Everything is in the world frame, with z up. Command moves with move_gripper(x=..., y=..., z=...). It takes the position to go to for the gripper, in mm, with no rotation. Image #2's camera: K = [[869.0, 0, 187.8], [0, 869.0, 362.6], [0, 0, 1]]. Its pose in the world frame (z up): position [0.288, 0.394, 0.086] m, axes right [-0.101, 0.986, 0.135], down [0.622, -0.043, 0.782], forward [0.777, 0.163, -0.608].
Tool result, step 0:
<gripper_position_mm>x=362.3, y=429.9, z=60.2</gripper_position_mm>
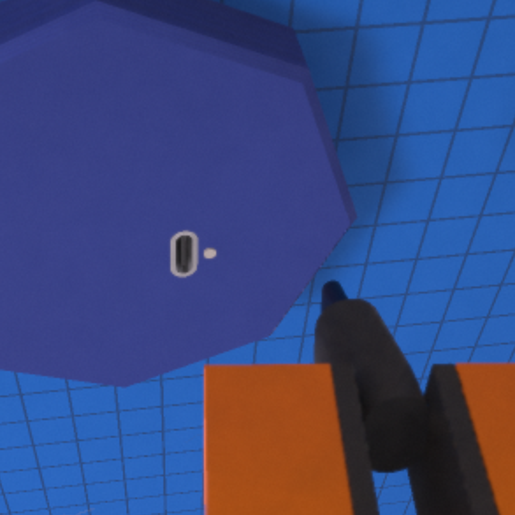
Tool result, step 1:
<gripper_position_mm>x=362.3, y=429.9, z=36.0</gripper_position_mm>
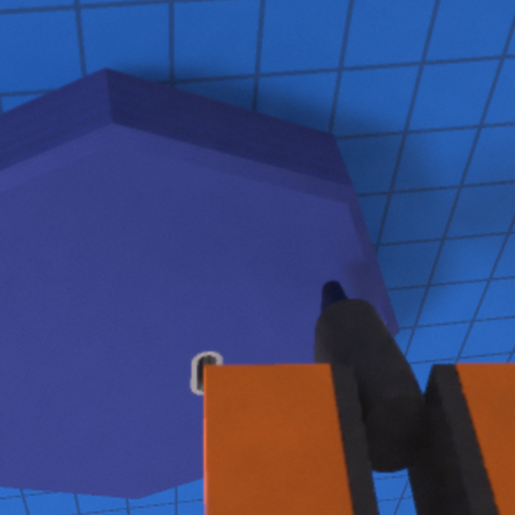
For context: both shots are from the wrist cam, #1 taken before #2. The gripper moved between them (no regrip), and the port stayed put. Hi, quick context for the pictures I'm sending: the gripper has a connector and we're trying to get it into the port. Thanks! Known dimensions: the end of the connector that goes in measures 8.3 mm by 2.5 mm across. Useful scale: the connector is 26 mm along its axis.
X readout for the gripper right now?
362.3 mm
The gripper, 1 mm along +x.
move_gripper(x=363.3, y=429.9, z=36.0)
